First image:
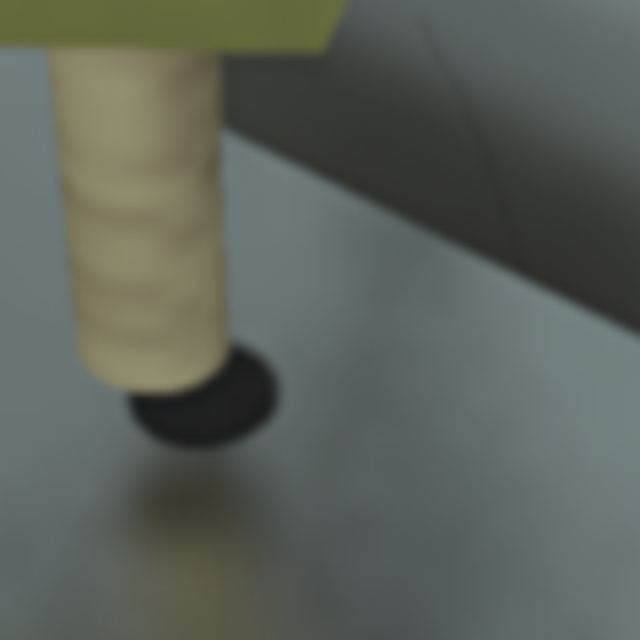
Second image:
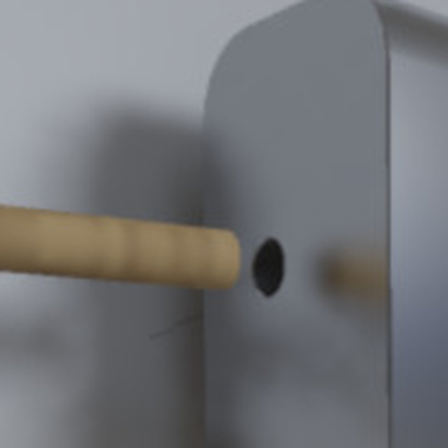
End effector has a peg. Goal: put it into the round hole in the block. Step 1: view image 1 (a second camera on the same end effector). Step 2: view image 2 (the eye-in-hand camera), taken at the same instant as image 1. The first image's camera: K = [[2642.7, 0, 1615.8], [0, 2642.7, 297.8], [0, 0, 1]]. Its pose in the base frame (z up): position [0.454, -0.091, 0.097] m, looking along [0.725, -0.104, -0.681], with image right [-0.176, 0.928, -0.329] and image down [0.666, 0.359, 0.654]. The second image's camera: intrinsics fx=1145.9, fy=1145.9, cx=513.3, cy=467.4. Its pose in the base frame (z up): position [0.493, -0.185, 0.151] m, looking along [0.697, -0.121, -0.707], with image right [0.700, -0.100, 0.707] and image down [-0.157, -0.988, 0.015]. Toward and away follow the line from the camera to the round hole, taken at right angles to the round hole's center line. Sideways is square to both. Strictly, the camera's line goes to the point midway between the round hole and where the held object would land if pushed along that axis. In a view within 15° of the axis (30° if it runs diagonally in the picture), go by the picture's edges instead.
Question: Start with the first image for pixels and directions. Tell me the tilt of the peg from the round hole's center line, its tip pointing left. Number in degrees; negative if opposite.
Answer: 3

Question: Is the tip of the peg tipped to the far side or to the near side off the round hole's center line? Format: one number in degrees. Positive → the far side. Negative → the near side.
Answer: -4

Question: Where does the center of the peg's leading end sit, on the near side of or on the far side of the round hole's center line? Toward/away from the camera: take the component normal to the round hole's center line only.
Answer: near side

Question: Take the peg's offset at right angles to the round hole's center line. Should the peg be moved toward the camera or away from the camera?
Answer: away from the camera

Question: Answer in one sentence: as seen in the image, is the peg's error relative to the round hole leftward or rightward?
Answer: Its error is leftward.
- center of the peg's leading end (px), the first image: (154, 344)
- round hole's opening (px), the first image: (205, 392)
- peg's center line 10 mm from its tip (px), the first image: (144, 210)
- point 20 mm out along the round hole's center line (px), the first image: (168, 153)
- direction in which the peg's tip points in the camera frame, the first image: [-0.32, 0.67, 0.67]
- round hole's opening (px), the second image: (268, 267)
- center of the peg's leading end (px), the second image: (228, 260)
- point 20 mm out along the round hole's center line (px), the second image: (114, 249)
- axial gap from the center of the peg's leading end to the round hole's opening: 7 mm
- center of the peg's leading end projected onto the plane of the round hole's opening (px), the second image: (279, 267)
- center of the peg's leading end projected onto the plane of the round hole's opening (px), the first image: (168, 423)

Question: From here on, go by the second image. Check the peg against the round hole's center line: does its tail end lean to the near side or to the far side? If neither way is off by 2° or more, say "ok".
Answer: far side

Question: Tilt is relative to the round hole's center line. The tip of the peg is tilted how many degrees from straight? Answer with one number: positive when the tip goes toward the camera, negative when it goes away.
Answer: +5°
